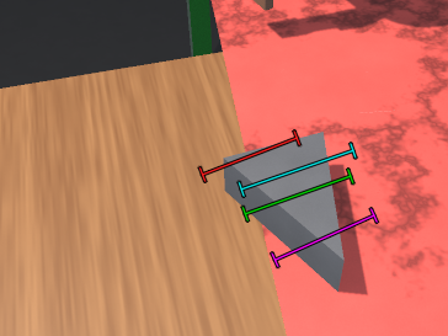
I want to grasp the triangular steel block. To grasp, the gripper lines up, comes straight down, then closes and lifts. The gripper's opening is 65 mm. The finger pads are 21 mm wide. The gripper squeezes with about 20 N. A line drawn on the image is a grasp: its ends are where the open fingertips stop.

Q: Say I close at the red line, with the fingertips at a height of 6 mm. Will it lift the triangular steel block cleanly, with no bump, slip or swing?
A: No.
